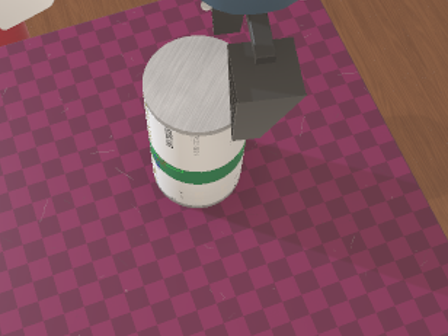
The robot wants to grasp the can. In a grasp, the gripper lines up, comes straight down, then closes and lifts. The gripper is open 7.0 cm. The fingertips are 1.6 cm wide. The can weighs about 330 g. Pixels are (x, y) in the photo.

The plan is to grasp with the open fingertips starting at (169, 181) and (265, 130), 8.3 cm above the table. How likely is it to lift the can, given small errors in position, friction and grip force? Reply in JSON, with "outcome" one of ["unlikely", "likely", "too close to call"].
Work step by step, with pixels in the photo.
Way in: clear.
The fingers overlap it by 3.9 cm from their tips.
They meet a corner or a slope.
That's too steep for friction to hold.
Answer: {"outcome": "unlikely"}
